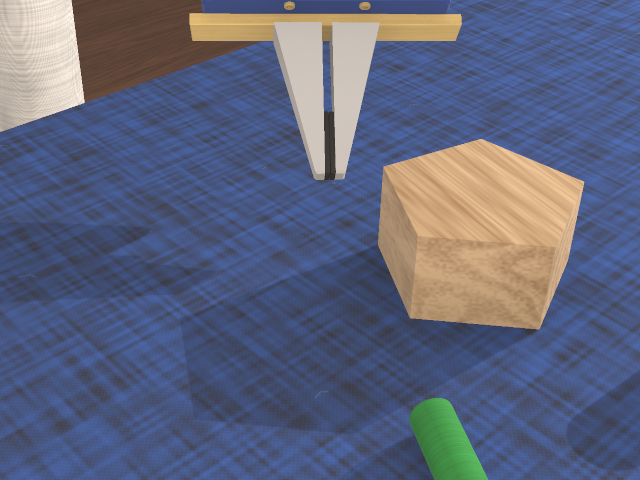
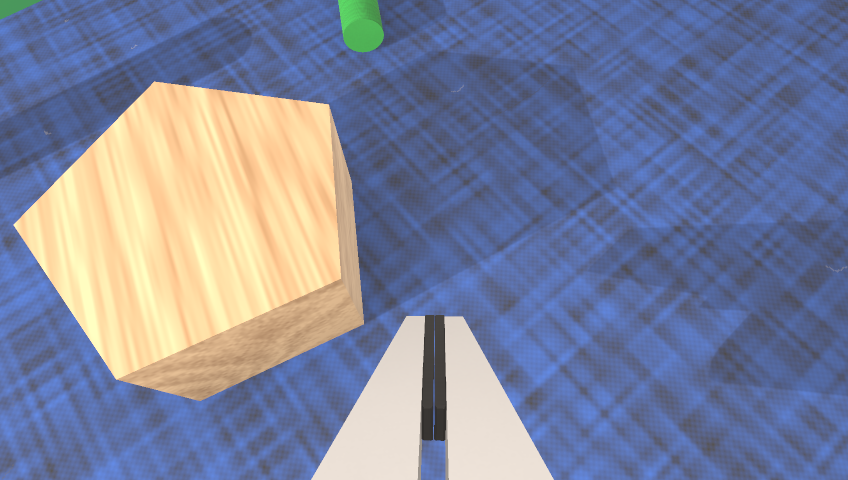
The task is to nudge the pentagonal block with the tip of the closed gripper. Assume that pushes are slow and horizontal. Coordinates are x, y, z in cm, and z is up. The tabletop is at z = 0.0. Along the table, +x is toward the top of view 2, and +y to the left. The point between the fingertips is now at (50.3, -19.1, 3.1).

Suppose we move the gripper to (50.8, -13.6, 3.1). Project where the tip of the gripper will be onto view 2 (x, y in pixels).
(219, 312)

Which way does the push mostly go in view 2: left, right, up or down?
left

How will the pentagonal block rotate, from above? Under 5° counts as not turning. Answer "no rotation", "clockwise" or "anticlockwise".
clockwise

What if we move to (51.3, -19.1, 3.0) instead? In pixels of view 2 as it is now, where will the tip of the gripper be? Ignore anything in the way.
(434, 292)

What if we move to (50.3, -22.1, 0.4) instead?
(536, 351)

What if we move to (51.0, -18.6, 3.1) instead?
(414, 303)

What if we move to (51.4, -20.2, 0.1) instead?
(470, 320)

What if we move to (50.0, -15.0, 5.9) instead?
(223, 308)

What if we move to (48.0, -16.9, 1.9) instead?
(348, 433)

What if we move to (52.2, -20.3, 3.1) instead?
(480, 259)

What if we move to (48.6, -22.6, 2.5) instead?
(583, 405)
